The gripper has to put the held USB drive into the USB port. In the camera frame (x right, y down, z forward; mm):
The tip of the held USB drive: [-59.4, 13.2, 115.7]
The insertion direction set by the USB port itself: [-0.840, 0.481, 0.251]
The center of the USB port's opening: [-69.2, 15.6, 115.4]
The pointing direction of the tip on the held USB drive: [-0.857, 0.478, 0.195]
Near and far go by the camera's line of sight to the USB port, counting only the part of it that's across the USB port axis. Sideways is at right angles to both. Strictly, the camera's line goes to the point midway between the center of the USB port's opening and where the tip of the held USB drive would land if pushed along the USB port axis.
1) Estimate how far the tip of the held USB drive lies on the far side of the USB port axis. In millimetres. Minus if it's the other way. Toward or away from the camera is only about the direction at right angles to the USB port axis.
2.1
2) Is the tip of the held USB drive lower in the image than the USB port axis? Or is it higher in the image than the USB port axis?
lower
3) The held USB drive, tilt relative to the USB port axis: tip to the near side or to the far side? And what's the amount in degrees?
near side, 3 degrees
